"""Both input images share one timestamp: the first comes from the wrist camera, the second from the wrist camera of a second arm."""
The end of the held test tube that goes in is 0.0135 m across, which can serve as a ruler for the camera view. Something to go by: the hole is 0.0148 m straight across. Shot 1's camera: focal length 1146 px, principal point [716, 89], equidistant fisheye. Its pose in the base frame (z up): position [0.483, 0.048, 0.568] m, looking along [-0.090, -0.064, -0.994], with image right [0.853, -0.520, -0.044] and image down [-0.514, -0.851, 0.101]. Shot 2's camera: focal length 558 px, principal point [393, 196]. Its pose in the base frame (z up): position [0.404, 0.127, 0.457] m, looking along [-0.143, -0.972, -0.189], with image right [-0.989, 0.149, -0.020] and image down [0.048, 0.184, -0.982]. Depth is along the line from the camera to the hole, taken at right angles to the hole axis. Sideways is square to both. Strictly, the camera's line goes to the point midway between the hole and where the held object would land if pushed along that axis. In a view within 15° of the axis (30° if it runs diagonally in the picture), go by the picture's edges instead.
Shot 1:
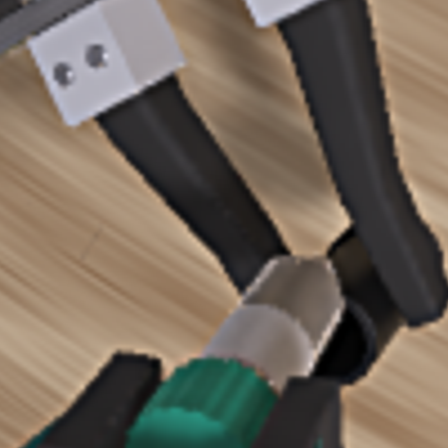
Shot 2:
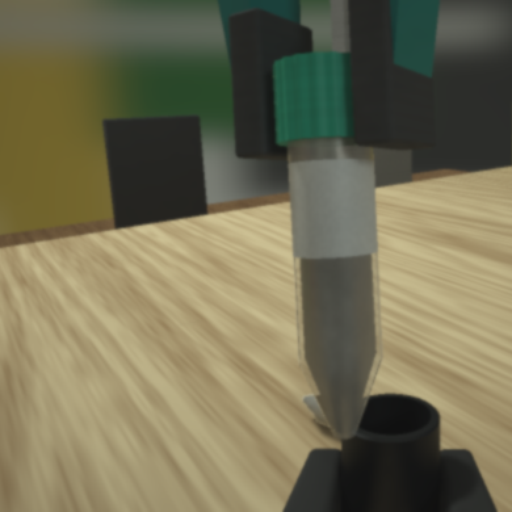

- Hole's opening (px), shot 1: [324, 339]
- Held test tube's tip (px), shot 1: [320, 263]
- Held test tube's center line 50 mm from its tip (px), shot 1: [216, 429]
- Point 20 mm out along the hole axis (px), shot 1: [280, 392]
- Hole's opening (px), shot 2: [390, 414]
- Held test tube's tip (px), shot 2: [344, 434]
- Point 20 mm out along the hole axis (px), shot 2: [391, 307]
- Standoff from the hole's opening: 3 mm
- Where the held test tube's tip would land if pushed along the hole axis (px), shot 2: [344, 450]
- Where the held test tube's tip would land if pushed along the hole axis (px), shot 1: [326, 258]
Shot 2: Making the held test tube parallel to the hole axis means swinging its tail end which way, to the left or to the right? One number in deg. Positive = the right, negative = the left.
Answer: 3
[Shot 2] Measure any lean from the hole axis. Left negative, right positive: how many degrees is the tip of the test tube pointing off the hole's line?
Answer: 3°
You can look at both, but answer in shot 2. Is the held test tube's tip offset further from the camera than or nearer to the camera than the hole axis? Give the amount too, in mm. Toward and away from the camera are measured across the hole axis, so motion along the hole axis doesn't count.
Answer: Nearer, 12 mm
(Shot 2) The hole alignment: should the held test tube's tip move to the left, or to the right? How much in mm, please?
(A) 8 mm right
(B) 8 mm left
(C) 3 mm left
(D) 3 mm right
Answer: A
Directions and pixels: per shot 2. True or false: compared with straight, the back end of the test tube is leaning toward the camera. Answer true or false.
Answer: false
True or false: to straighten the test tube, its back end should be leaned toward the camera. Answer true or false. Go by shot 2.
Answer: true
